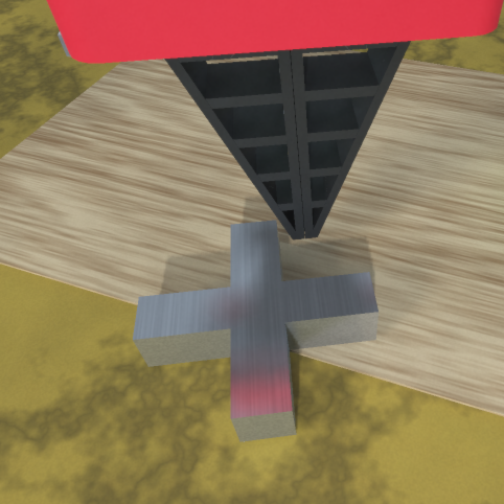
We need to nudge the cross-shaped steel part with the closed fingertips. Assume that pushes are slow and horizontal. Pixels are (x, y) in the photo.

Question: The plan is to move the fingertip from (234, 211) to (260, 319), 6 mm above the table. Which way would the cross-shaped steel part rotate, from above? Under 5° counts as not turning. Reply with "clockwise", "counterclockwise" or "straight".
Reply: straight
